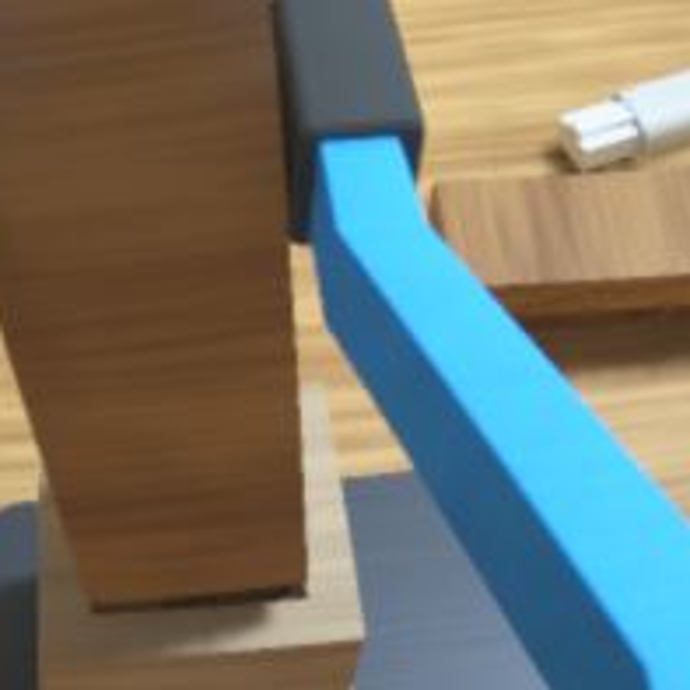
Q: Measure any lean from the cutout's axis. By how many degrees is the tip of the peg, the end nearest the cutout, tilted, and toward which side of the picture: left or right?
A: 6° to the right
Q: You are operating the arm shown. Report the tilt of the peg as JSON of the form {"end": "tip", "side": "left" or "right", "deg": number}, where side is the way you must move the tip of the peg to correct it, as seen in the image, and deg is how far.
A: {"end": "tip", "side": "left", "deg": 6}
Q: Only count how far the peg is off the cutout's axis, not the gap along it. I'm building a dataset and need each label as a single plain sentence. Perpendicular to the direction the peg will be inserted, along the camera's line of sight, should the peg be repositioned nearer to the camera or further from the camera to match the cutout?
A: It should be repositioned further from the camera.
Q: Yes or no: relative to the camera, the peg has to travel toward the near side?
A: No
